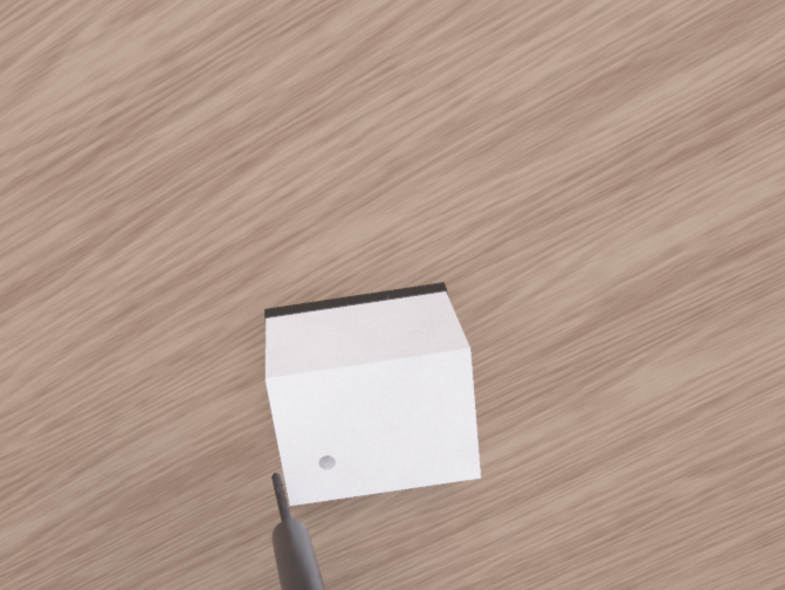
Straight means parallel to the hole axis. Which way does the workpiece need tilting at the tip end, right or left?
Right
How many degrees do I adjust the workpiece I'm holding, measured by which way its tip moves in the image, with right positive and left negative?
5°
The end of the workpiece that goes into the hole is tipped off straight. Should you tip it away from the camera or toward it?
toward
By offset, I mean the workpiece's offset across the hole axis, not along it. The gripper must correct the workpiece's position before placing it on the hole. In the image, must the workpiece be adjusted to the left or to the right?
To the right
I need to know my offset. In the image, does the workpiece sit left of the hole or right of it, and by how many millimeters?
Left of it, 14 mm
